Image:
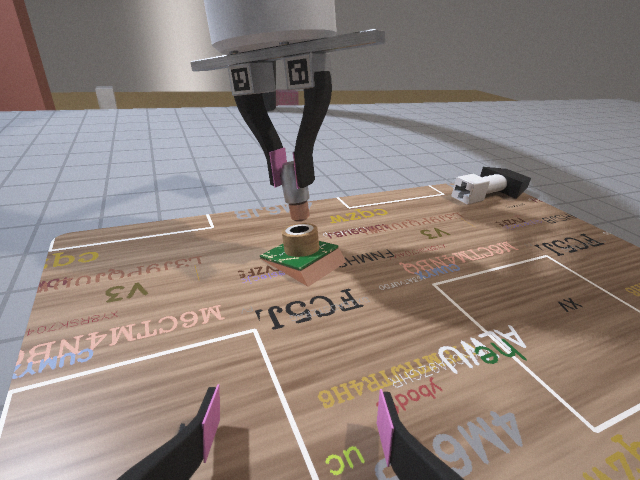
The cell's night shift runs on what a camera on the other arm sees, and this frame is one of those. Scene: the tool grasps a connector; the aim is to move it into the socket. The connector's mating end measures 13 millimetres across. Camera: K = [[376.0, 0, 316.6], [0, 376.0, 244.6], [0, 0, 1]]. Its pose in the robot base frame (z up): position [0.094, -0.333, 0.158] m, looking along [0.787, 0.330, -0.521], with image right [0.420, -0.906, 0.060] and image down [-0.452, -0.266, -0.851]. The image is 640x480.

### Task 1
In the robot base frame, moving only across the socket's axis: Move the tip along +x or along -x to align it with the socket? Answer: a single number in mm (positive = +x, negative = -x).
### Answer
-0.7
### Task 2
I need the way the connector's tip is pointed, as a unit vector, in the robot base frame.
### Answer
[-0.05, -0.25, -0.97]
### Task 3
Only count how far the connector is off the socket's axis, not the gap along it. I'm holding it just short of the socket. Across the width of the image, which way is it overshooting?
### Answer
To the right.
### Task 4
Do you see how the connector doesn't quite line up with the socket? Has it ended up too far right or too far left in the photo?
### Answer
It's ended up too far right.
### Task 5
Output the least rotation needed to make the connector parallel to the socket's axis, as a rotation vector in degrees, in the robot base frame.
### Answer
[3, 1, 0]
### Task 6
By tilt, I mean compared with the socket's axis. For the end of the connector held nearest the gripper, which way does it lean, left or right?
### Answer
left
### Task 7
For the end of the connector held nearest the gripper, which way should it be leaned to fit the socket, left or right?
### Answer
right
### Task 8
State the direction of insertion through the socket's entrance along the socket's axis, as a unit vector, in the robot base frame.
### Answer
[-0.06, -0.20, -0.98]
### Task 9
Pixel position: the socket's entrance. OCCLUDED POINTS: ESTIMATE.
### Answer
(299, 229)
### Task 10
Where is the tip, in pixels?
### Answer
(300, 219)
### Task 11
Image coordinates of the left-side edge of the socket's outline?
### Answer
(289, 230)
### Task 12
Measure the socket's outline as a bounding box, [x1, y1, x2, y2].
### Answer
[289, 225, 309, 233]
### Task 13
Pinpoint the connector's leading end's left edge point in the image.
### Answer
(294, 220)
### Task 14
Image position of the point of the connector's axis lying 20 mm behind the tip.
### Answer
(295, 190)
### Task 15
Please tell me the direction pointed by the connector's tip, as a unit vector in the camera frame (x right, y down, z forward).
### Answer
[0.15, 0.91, 0.38]
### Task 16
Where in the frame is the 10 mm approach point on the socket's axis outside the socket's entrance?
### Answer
(297, 215)
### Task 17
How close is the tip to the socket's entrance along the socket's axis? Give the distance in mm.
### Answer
7.3 mm
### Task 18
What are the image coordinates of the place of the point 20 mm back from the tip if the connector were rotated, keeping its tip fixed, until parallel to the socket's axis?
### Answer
(297, 190)
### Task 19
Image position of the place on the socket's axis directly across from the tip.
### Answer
(298, 219)
